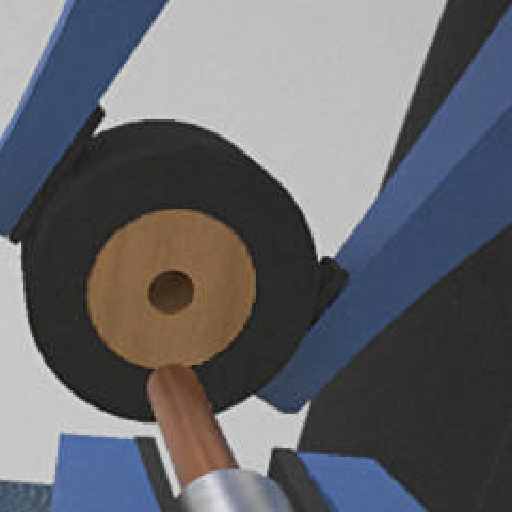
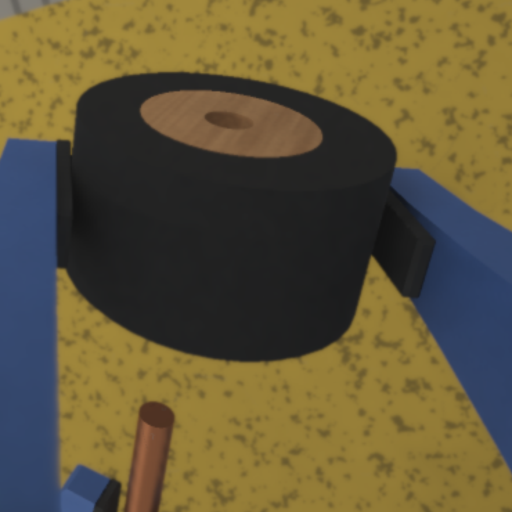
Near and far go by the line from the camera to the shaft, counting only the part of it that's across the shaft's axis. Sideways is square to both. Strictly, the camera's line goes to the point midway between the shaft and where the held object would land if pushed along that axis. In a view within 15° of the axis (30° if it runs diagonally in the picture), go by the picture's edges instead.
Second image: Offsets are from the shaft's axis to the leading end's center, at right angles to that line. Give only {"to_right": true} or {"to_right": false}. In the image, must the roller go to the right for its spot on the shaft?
{"to_right": false}
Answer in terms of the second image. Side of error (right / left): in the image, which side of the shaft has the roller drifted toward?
Right
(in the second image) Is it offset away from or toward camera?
Toward
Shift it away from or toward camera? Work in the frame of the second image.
Away
